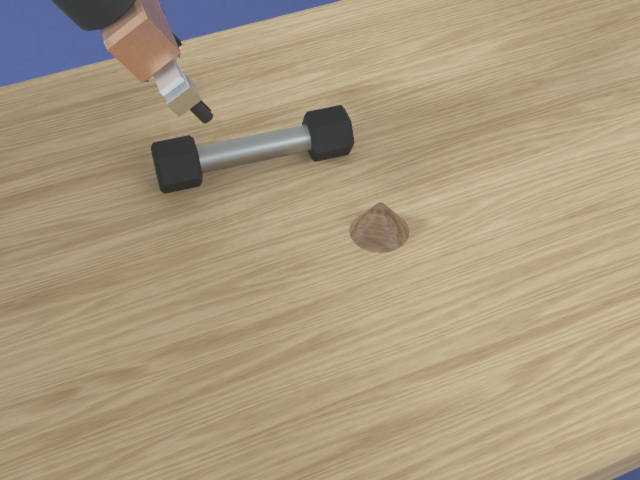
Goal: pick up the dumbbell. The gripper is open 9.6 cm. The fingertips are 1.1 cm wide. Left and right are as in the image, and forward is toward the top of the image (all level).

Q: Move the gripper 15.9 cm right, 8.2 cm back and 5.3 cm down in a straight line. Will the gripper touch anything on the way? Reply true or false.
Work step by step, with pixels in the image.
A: Path of the gripper's tip: [191, 79] to [386, 192]
Height above the table: 9.7 cm to 4.4 cm
Nothing is in the way.
Answer: false
